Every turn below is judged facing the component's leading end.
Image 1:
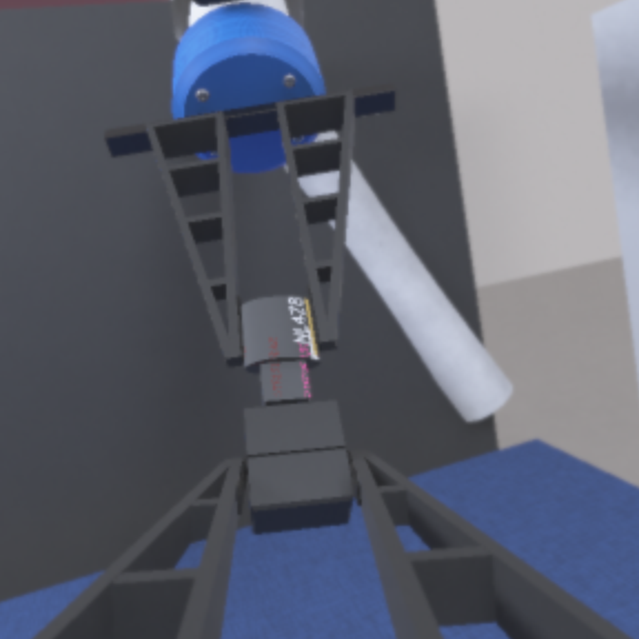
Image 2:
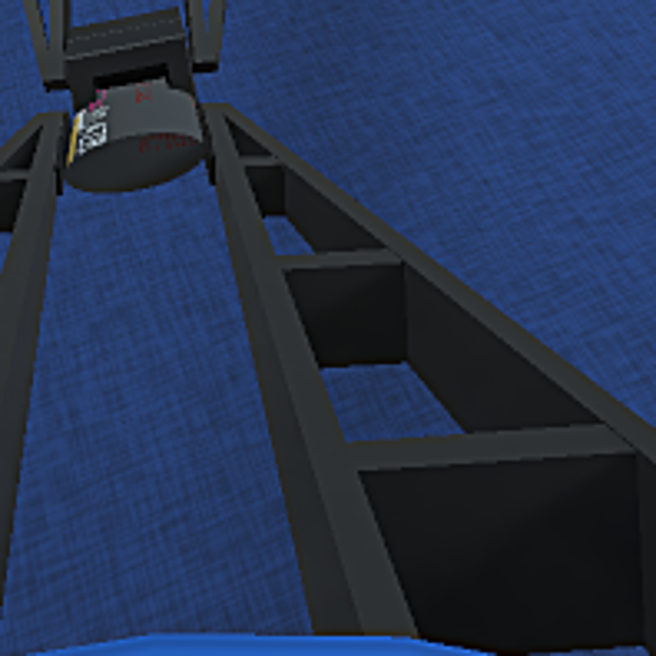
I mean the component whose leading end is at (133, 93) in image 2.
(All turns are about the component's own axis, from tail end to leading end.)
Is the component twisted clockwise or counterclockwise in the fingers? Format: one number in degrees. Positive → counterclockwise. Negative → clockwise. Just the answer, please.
-8
